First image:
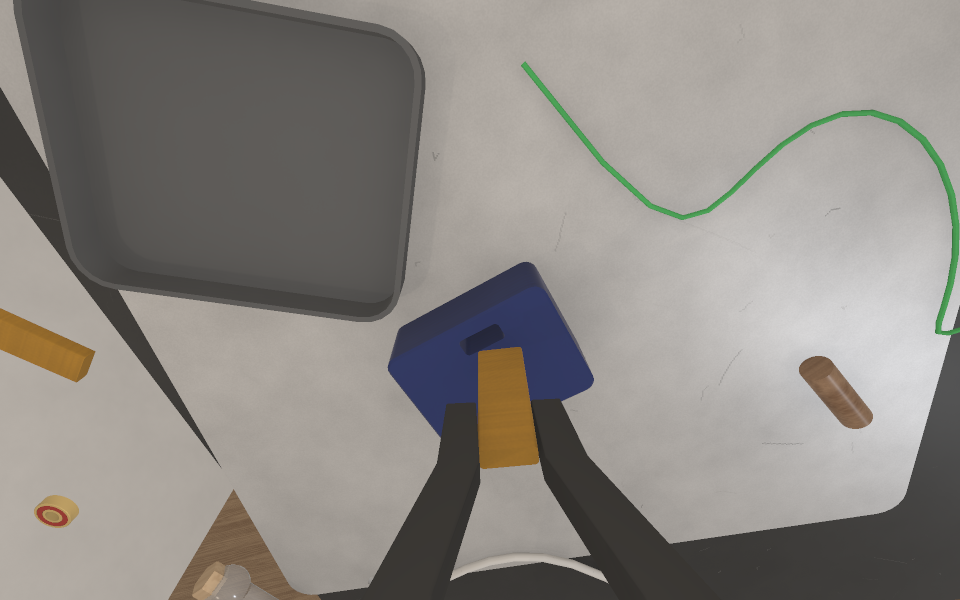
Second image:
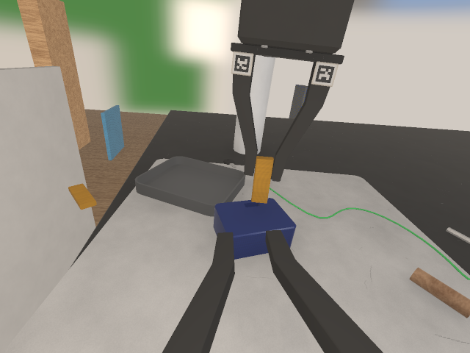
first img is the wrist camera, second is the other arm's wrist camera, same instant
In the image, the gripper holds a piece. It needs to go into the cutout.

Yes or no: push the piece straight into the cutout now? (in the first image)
No. Turn the piece 22.2 deg counterclockwise, as seen from its back end. Shift the piece 7 mm left and 3 mm toward the camera. Then push it straight in.

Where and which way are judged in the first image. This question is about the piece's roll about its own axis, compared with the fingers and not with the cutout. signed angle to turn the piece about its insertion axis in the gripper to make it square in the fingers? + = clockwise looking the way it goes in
+6.3°

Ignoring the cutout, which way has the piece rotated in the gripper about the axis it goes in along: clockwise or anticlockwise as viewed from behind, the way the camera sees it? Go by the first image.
anticlockwise

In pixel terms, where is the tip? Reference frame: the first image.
(500, 356)

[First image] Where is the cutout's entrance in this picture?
(481, 339)

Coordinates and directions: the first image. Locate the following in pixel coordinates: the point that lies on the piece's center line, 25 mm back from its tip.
(503, 397)

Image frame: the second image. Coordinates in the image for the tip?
(259, 200)

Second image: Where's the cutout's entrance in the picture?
(252, 204)

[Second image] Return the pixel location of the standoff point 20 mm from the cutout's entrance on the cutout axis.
(254, 189)

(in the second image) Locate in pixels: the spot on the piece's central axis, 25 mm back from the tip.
(261, 181)

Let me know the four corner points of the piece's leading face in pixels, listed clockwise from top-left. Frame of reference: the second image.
(251, 198), (266, 199), (267, 203), (251, 202)

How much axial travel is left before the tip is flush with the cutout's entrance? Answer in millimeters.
8 mm

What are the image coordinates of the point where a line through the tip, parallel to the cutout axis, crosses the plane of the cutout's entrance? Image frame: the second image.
(258, 207)

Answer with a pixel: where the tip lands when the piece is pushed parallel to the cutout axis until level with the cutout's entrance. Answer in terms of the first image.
(498, 345)
